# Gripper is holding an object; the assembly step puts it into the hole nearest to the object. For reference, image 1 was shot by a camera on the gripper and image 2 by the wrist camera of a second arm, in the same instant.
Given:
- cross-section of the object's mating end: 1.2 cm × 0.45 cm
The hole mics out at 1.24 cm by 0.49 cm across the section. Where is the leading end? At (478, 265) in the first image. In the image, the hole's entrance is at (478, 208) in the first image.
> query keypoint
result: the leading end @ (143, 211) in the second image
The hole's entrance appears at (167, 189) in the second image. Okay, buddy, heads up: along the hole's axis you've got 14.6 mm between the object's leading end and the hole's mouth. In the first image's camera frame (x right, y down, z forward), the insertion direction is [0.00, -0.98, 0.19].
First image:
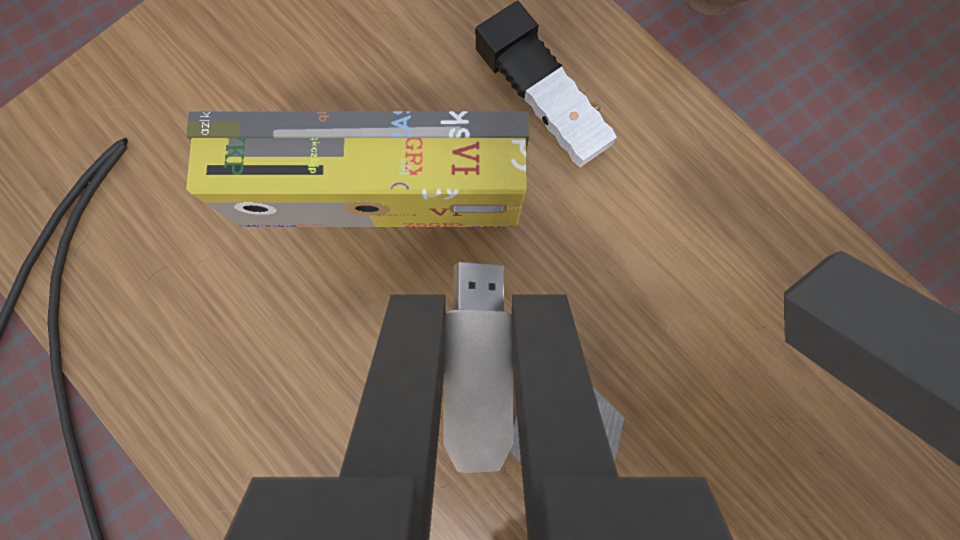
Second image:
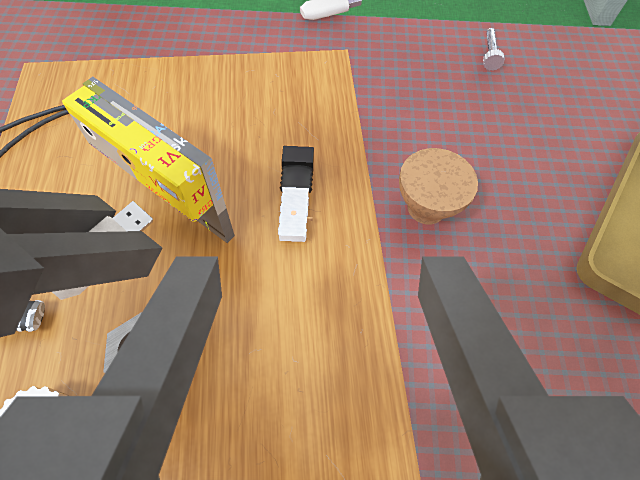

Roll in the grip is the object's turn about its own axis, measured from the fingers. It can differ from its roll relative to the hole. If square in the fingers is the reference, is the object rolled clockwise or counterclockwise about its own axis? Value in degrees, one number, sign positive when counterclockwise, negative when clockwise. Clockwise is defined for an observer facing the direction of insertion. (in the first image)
-21.4
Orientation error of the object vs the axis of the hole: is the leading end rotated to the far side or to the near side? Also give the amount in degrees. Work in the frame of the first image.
0.0°
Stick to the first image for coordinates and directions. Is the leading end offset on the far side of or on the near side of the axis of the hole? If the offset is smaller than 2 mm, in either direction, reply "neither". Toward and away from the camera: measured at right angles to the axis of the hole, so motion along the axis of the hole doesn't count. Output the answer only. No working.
neither
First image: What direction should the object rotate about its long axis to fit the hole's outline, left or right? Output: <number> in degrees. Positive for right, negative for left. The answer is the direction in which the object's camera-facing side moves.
-21.4
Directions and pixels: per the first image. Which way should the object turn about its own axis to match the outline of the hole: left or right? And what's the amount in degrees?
21.4° left
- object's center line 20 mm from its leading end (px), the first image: (478, 345)
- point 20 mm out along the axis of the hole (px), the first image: (478, 286)
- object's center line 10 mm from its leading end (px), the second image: (126, 226)
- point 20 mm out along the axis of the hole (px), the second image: (134, 218)
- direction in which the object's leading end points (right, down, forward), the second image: [0.61, -0.69, 0.39]
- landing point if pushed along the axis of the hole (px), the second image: (167, 190)
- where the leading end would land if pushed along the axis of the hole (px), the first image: (478, 208)
